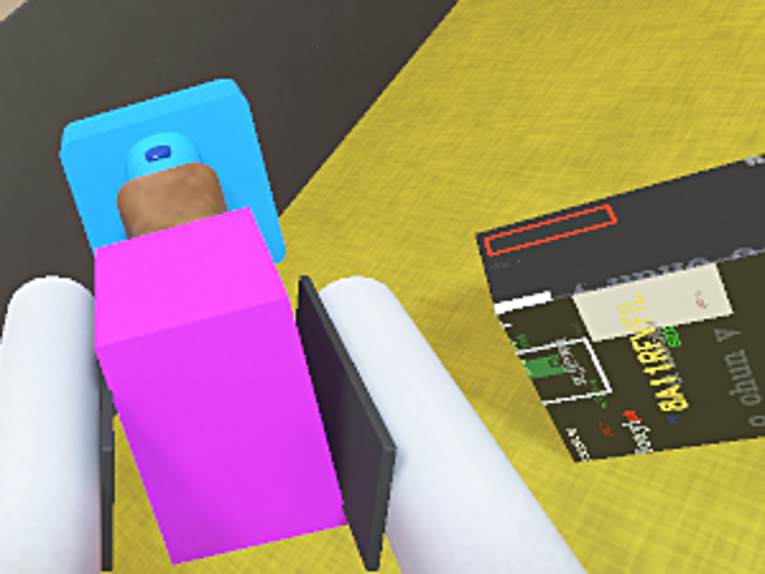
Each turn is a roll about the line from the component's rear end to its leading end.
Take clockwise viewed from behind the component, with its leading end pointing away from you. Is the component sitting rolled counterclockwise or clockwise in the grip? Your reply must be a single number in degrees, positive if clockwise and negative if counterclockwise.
-17
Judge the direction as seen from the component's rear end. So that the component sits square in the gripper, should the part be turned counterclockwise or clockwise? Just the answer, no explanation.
clockwise
